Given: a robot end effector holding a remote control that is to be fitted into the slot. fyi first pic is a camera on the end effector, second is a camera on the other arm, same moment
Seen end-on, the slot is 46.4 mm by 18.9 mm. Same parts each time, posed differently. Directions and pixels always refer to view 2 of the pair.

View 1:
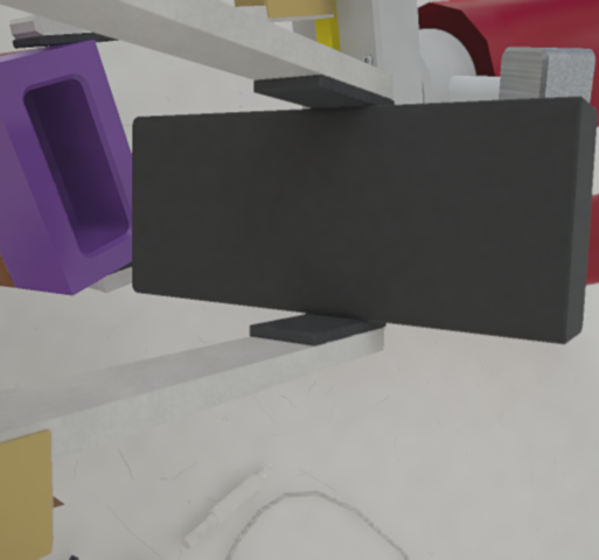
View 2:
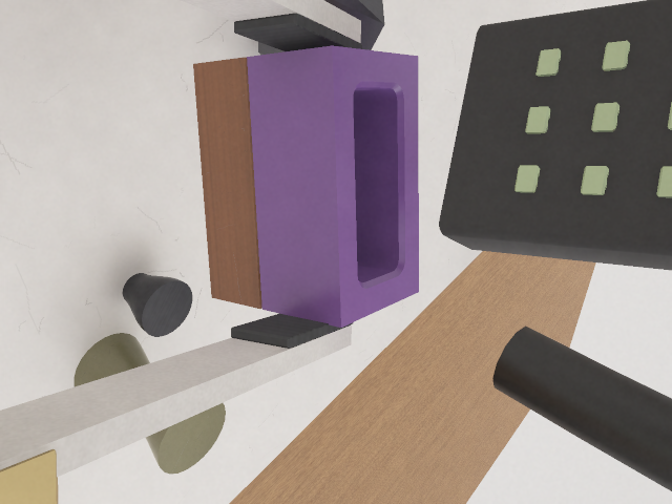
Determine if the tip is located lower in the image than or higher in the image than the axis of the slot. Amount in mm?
Higher, 11 mm
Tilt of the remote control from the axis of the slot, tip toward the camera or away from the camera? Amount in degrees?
Away, 1 degree
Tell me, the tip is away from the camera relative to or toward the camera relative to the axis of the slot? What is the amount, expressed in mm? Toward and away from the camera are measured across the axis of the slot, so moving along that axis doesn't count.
0 mm
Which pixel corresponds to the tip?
[475, 140]

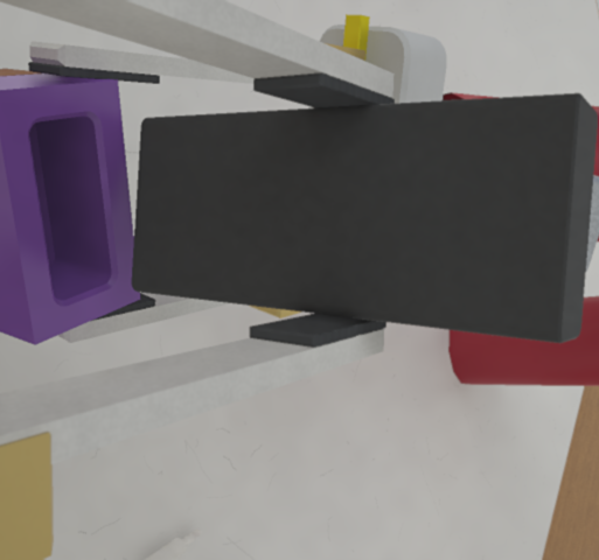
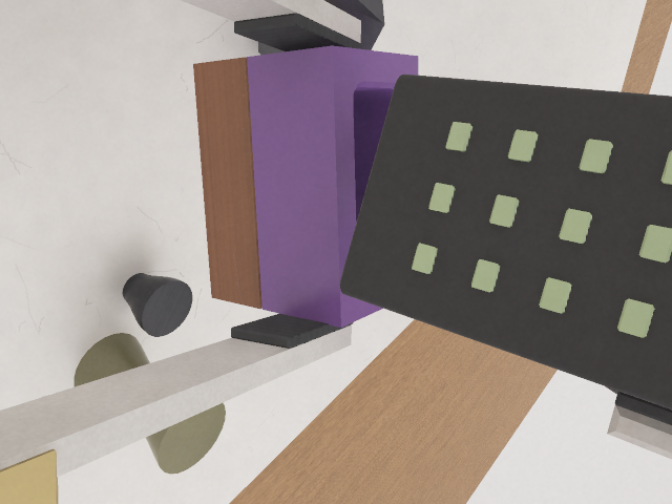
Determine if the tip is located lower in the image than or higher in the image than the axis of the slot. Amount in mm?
Lower, 1 mm
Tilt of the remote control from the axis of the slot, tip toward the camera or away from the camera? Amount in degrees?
Toward, 1 degree
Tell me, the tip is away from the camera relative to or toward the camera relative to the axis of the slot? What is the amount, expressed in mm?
Toward, 16 mm
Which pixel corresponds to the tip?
[388, 191]

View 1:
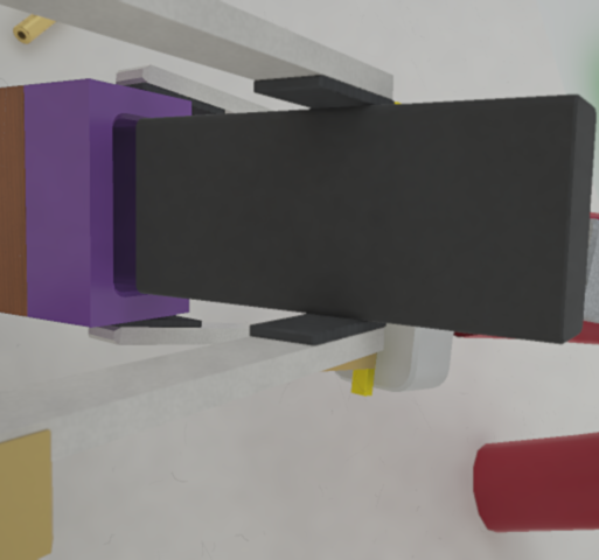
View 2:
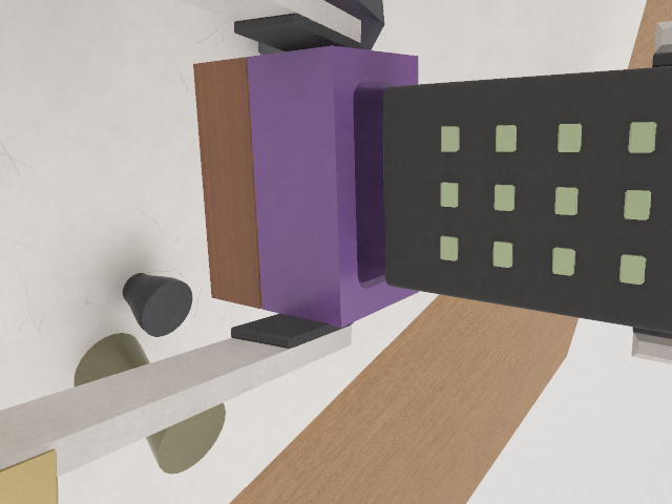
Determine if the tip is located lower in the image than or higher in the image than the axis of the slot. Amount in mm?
0 mm
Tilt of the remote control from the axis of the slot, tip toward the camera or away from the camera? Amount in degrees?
0 degrees
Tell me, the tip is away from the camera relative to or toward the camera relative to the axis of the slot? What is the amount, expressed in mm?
0 mm
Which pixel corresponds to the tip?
[403, 186]
